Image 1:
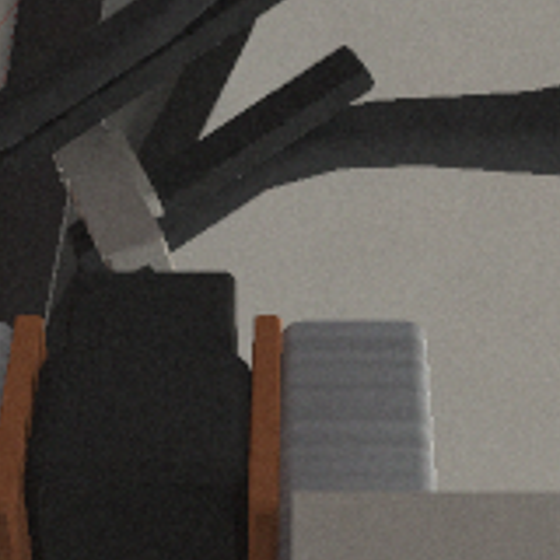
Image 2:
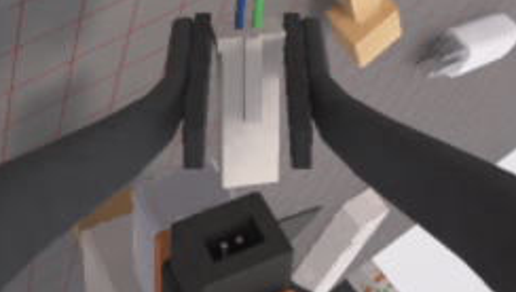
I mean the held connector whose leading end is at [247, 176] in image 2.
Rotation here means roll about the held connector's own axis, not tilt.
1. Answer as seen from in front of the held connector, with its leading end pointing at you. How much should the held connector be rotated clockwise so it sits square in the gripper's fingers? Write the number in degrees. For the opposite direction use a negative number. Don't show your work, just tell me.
-11.9
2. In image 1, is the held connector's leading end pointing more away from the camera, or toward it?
Toward
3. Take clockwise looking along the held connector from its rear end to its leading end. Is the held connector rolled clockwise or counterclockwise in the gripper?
Counterclockwise
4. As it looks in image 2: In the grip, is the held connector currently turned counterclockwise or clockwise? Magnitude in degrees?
Counterclockwise, 11.9°
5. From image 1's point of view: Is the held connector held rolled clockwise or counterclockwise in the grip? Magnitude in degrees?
Clockwise, 11.9°
